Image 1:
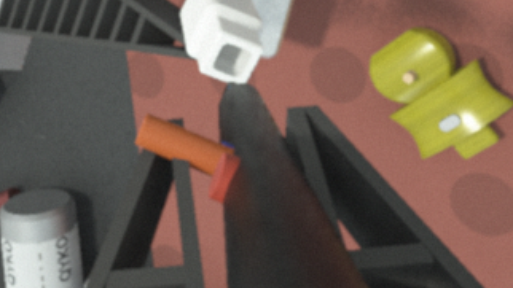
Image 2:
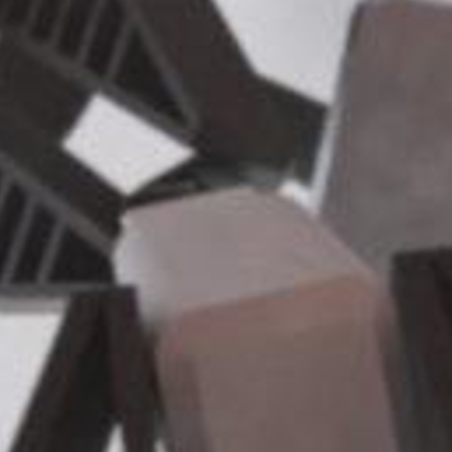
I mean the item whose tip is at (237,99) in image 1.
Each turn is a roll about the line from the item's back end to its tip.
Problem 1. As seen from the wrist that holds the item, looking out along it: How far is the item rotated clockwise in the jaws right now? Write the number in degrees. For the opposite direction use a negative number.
28

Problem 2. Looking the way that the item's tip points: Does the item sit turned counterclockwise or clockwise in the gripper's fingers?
clockwise

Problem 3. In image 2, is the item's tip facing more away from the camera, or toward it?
toward

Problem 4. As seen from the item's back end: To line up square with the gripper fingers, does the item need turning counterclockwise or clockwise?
counterclockwise
